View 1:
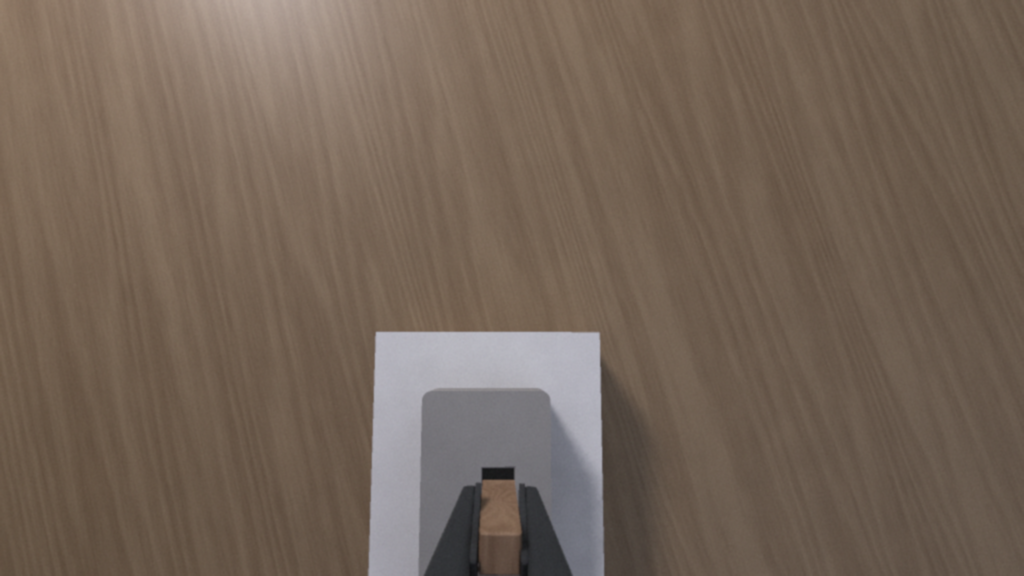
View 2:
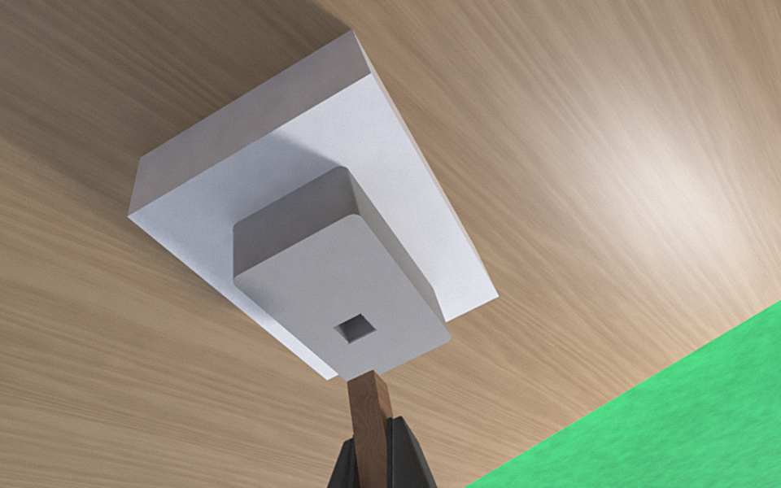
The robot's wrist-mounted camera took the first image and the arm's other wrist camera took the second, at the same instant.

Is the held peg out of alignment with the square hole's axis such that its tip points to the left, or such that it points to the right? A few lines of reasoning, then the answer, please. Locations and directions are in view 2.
Tip at [366, 381]
30 mm back along its center line: [381, 470]
If it were straight, that would be at [386, 473]
The difference has a component of 4.3 px to the left
At about 3.63 px/mm, that's 4.3 / 3.63 = 1.2 mm
Its tail end leans asin(1.2 / 30) = 2° that way, so its tip points to the right
=> Right
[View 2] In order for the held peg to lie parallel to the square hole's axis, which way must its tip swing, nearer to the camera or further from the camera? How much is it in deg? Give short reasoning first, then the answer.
If it were straight, the held peg would be seen about 57° from end-on
It's seen about 53° from end-on
Its tail end leans 57 - 53 = 4° nearer to the camera, so its tip points further from the camera
=> Nearer, 4°
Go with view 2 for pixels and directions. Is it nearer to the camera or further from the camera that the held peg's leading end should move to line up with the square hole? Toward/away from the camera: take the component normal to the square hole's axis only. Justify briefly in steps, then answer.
Tip at [366, 381], square hole at [354, 329]
Gap along the axis ≈ 21.0 mm
Pushed straight in, it lands at [355, 330]
Its miss has a component of 1.7 px further from the camera
Scale that way ≈ 1.8 px/mm
Offset = 1.7 / 1.8 = 0.9 mm
=> Nearer
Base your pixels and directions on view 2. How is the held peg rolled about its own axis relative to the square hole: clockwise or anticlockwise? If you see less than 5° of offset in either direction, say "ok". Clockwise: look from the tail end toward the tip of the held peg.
ok
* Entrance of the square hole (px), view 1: [498, 484]
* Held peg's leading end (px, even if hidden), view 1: [498, 495]
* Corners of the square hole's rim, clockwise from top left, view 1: [482, 468], [514, 467], [514, 501], [481, 501]
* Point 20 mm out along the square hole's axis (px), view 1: [498, 498]
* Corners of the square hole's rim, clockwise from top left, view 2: [333, 328], [360, 314], [375, 329], [348, 343]
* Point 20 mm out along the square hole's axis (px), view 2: [364, 377]
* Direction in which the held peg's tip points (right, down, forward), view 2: [-0.17, -0.62, 0.77]
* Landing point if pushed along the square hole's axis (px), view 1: [498, 481]
